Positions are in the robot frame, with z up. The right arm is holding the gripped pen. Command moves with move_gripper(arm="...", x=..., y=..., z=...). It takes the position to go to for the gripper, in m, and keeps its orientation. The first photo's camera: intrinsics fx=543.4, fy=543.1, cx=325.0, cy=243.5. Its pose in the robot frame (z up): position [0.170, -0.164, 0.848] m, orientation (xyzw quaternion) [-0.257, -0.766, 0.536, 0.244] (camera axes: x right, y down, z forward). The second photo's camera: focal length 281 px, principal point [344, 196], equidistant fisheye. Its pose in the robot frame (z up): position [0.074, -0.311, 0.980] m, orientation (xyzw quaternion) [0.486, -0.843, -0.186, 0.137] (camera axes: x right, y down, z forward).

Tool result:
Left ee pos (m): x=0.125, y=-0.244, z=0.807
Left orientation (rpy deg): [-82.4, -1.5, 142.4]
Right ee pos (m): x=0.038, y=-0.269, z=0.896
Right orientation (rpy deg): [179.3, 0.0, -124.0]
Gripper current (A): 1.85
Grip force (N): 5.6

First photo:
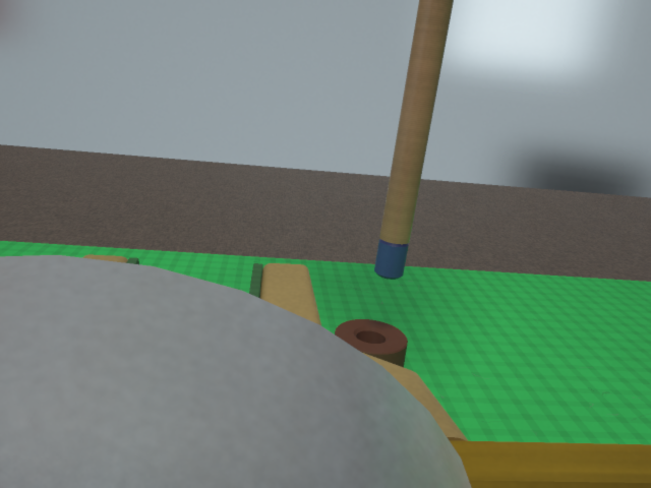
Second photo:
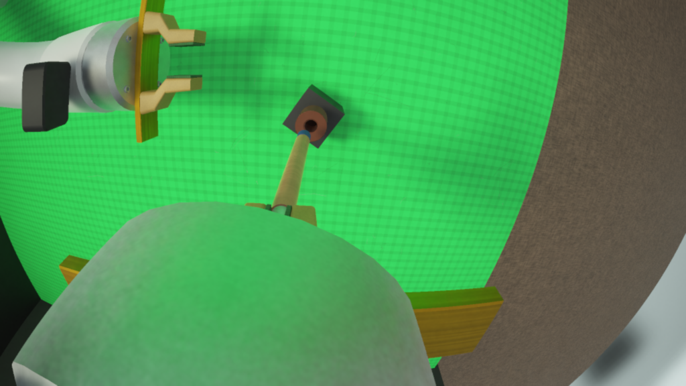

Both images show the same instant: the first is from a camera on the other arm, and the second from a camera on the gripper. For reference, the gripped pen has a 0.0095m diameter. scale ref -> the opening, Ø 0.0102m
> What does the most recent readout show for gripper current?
1.85 A
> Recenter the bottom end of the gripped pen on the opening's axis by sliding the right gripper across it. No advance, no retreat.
move_gripper(arm="right", x=0.038, y=-0.273, z=0.896)
